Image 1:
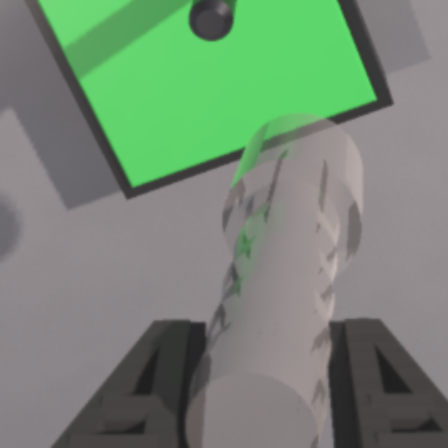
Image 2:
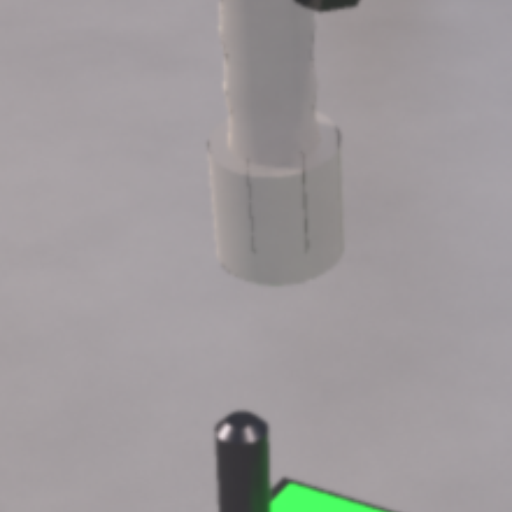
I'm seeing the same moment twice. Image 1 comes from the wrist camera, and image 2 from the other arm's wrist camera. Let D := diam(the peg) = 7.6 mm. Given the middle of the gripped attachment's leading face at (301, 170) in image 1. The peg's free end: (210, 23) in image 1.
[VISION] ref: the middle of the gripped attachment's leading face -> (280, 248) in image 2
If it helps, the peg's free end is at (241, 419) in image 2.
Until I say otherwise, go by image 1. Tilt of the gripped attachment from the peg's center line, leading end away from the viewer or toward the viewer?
Away

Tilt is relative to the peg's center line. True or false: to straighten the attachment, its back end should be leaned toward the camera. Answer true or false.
false

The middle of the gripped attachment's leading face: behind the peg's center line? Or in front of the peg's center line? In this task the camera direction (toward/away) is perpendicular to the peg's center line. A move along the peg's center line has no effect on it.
Behind

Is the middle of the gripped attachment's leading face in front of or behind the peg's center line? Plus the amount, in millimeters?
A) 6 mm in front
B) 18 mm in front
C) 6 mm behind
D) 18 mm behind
D

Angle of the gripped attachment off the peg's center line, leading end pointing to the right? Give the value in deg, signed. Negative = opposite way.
6

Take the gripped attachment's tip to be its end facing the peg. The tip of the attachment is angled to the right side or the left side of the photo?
It is angled to the right side.

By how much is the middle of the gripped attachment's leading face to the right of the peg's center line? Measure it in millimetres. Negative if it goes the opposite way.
16
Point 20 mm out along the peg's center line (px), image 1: (199, 71)
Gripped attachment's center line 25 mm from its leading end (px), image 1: (286, 249)
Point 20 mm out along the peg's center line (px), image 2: (236, 292)
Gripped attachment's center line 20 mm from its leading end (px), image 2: (273, 130)
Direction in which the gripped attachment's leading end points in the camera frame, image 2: [0.08, 0.76, 0.65]
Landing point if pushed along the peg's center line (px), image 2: (282, 337)
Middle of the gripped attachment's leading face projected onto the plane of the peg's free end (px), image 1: (299, 126)

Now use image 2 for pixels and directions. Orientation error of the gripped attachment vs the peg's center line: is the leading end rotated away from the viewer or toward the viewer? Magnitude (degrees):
9° away
